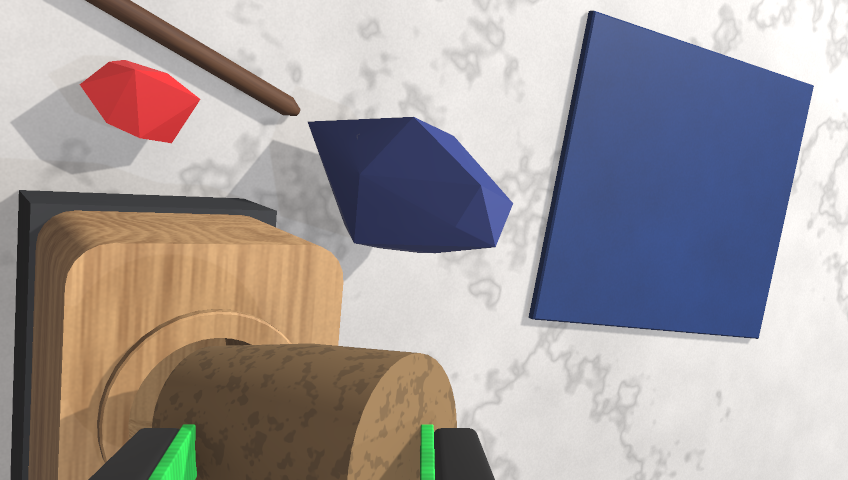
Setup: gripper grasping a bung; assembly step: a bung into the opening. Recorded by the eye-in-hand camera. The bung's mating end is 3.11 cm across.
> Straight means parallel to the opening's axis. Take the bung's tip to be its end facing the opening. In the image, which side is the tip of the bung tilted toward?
Left
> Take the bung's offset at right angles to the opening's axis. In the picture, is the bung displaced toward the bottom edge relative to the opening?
No
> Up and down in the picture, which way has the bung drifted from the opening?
Up
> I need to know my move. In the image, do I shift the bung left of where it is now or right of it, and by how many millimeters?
Right of it, 4.9 mm
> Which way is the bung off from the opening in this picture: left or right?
left
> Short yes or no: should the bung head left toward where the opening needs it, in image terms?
No
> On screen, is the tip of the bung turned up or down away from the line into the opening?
down
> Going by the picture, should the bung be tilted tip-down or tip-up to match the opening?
tip-up
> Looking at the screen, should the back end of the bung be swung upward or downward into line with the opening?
downward
